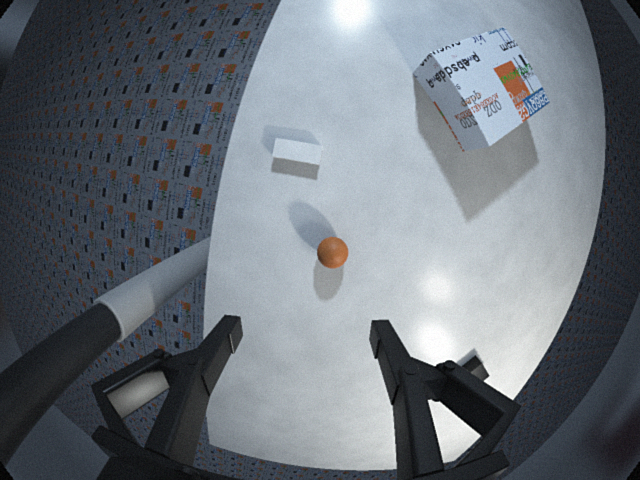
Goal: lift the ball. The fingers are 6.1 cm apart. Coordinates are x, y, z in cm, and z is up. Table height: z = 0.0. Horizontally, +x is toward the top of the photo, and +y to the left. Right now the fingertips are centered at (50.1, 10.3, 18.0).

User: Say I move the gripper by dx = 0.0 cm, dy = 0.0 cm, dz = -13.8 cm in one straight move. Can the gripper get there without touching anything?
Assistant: Yes

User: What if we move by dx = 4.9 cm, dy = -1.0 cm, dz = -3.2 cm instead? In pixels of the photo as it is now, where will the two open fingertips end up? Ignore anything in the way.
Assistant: (269, 215) and (383, 217)

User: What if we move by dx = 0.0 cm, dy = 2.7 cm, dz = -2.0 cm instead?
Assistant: (209, 303) and (314, 310)

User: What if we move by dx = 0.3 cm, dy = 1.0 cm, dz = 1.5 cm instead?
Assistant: (210, 336) and (351, 345)

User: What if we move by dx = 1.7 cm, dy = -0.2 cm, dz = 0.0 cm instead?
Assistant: (242, 294) and (378, 297)

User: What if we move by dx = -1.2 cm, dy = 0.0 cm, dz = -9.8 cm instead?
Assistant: (277, 276) and (348, 278)

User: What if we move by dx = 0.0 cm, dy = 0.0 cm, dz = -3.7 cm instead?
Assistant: (259, 293) and (359, 296)

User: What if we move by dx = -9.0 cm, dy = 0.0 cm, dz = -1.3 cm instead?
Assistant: (268, 415) and (353, 417)

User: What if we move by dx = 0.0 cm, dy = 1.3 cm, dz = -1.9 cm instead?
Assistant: (230, 306) and (339, 311)
